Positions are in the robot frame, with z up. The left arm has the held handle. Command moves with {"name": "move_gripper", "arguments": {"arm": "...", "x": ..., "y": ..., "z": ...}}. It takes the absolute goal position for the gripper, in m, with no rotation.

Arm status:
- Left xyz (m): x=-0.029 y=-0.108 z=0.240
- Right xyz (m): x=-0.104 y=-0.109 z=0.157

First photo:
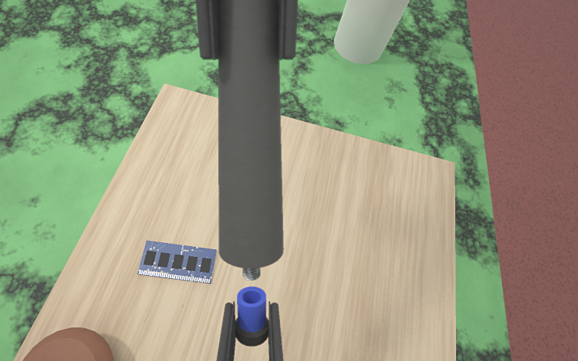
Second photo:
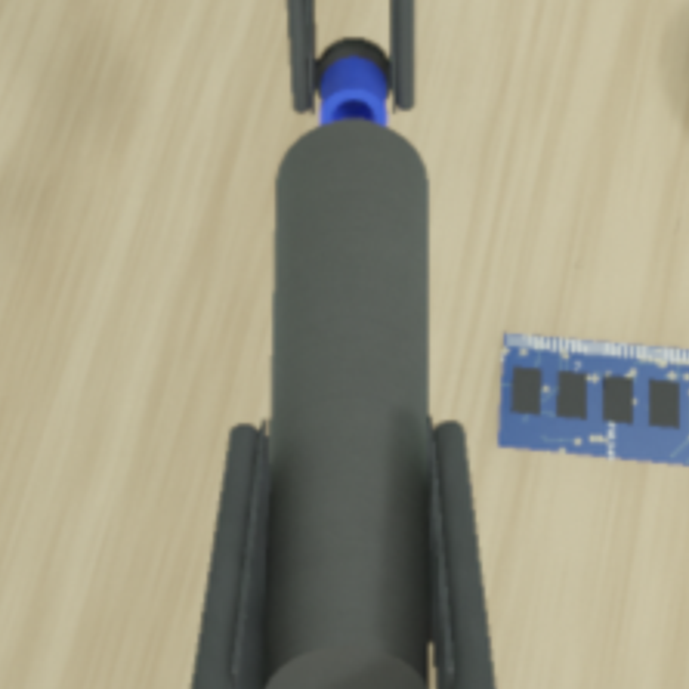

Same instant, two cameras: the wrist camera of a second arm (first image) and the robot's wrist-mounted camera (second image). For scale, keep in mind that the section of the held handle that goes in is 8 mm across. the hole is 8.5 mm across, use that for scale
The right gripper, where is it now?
x=-0.104 y=-0.109 z=0.157
